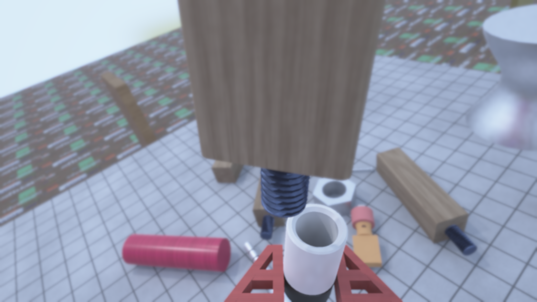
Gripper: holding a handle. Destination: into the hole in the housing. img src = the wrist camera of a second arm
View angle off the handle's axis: 44.3 deg
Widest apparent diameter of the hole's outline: 44 px
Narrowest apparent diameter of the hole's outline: 35 px
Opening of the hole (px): (317, 226)
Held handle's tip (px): (284, 201)
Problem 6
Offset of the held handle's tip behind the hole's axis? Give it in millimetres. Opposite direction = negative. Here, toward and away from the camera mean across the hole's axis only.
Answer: -3
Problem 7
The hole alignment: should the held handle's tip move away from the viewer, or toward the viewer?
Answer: Away
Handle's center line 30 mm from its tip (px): (288, 64)
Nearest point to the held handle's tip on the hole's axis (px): (322, 196)
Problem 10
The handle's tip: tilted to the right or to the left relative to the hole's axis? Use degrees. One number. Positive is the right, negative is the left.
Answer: 1.3
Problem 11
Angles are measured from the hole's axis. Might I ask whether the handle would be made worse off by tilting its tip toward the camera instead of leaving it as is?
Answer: Yes
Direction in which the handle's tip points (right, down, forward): [0.01, 0.81, 0.59]
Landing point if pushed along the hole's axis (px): (282, 231)
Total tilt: 2.9 deg
